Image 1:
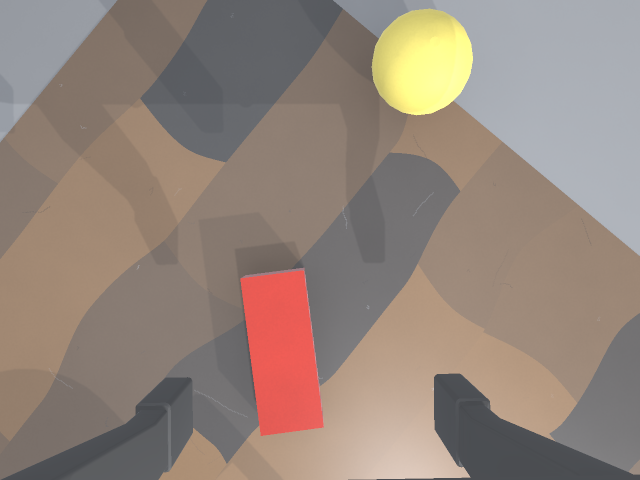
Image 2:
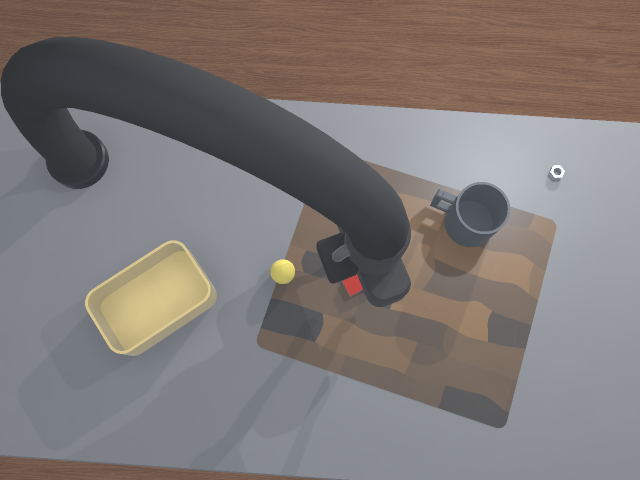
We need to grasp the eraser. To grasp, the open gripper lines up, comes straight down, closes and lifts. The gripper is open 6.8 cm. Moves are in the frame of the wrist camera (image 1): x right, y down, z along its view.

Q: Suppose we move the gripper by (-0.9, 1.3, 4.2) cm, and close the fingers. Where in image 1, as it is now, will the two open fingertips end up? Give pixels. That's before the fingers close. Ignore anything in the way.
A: (202, 397) and (381, 395)

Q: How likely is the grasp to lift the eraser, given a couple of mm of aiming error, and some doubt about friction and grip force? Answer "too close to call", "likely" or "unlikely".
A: too close to call
